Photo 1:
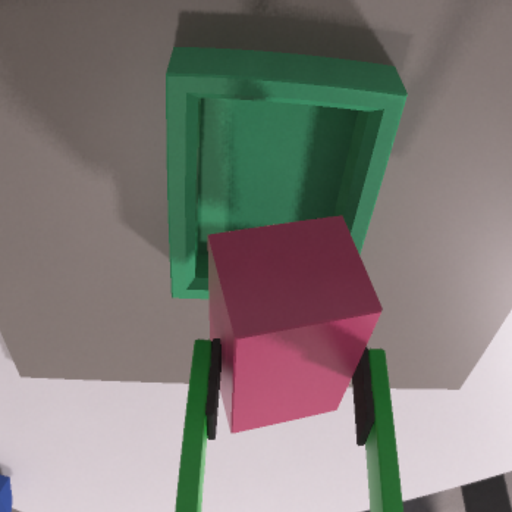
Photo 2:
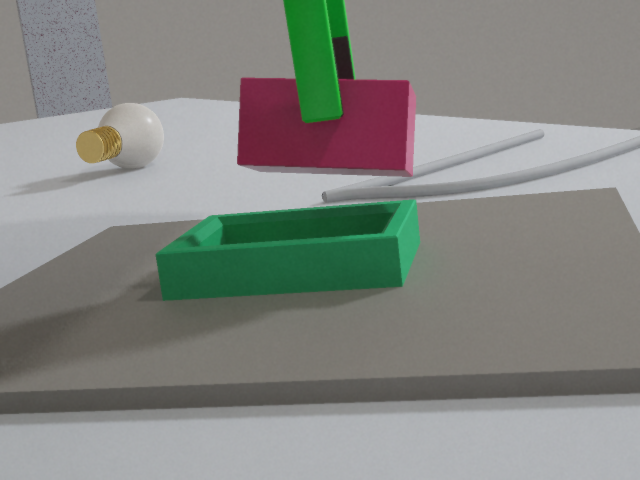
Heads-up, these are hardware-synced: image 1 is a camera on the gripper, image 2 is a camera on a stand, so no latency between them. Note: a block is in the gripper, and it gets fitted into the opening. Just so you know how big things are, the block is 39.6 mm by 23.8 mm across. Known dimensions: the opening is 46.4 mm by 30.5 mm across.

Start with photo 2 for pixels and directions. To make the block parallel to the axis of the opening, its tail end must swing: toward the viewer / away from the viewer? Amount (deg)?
Toward, 12 degrees
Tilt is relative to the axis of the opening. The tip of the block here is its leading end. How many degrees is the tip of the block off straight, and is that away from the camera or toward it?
12°, toward the camera
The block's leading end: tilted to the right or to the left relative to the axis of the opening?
Left
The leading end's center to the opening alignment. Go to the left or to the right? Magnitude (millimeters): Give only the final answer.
Left, 10.1 mm
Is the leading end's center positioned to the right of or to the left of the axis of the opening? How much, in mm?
Right, 10.1 mm
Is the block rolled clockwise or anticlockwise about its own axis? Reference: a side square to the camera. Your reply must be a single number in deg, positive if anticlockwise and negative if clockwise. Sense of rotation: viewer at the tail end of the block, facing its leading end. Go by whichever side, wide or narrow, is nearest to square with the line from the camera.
-9
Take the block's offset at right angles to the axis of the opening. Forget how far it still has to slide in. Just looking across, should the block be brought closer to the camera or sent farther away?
farther away
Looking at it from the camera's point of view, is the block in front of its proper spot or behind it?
front
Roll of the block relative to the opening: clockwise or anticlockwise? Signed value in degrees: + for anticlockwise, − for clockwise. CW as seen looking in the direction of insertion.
2
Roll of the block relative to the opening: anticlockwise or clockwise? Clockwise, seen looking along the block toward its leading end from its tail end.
Anticlockwise
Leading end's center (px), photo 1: (267, 289)
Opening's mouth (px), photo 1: (271, 208)
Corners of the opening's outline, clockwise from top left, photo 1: (197, 103), (371, 117), (326, 289), (194, 283)
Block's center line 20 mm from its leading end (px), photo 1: (295, 378)
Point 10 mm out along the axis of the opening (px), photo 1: (273, 242)
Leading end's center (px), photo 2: (327, 171)
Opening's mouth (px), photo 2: (292, 224)
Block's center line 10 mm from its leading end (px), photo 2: (329, 130)
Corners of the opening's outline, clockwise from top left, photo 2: (185, 245), (222, 218), (392, 204), (376, 231)
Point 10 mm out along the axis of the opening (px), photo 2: (287, 184)
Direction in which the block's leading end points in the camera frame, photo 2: [-0.04, 1.00, 0.01]
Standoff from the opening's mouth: 12.5 mm
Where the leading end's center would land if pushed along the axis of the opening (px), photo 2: (333, 221)
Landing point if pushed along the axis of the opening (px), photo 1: (266, 246)
